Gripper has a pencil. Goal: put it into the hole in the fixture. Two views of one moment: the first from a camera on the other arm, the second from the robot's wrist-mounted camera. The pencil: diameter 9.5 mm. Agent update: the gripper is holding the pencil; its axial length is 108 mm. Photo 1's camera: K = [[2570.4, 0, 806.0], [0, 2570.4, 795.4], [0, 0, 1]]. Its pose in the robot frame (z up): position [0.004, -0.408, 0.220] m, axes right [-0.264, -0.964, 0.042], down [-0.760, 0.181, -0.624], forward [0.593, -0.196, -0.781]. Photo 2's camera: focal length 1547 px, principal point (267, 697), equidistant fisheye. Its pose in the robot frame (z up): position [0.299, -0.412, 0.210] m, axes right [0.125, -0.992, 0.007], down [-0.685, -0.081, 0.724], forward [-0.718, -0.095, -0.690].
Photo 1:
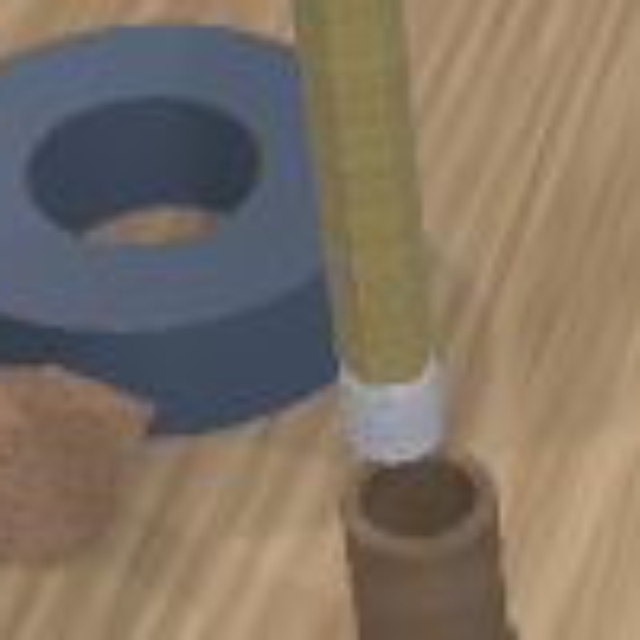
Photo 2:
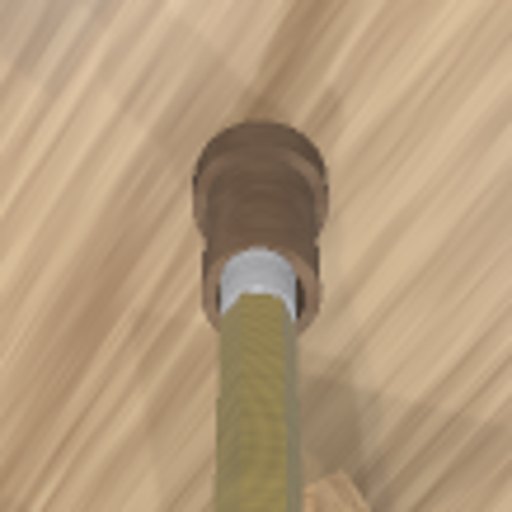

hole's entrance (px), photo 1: (418, 496)
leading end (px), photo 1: (396, 437)
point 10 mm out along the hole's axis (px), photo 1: (410, 423)
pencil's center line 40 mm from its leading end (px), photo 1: (358, 108)
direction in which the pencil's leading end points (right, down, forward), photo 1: [-0.04, 0.62, 0.78]
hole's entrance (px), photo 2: (261, 298)
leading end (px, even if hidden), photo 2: (258, 277)
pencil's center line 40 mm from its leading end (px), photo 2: (258, 469)
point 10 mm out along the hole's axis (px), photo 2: (261, 340)
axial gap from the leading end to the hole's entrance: 3.5 mm
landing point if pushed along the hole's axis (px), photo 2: (258, 263)
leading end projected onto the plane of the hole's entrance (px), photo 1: (399, 462)
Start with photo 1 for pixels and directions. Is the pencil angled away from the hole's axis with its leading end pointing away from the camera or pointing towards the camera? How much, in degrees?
0 degrees
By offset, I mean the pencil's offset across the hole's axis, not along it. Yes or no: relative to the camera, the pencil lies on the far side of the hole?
Yes
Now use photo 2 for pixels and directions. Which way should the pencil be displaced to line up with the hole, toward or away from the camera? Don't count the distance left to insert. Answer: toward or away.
away
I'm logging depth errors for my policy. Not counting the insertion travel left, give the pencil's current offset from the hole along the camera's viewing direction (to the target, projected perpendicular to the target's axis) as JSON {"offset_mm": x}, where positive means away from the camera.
{"offset_mm": -5.4}
